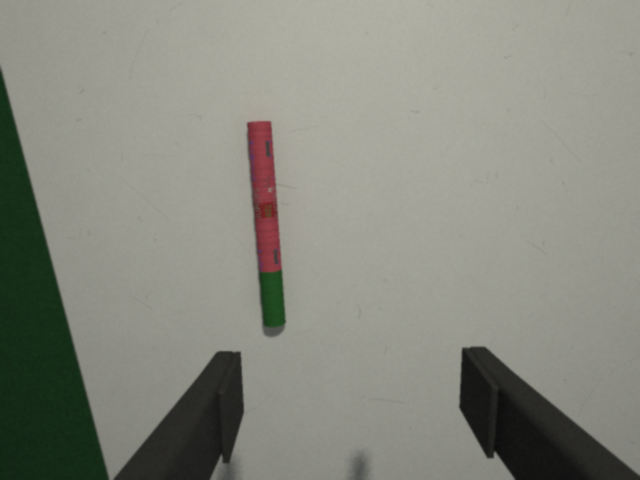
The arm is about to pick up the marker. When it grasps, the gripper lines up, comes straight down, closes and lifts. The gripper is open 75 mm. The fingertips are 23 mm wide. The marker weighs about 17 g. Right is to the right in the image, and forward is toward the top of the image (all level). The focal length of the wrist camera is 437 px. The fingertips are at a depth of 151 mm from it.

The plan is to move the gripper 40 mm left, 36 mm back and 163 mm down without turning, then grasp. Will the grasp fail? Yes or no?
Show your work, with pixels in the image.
Open fingertips: (227, 314) and (330, 312)
Their height above the table: 3 mm
Way in: clear.
The fingers overlap it by 13 mm from their tips.
Width at the pads: 16 mm
Once gripped, the pads press on it head-on.
Weight: about 17 g
Center of mass: (267, 227), 63 mm horizontally from the middle of where it's gripped
The pads can hold that.
Answer: No

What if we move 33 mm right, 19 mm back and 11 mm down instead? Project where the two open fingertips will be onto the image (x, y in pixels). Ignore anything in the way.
(336, 414) and (535, 410)

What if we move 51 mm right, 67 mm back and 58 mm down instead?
(367, 444) and (516, 442)

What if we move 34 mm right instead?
(341, 381) and (558, 377)
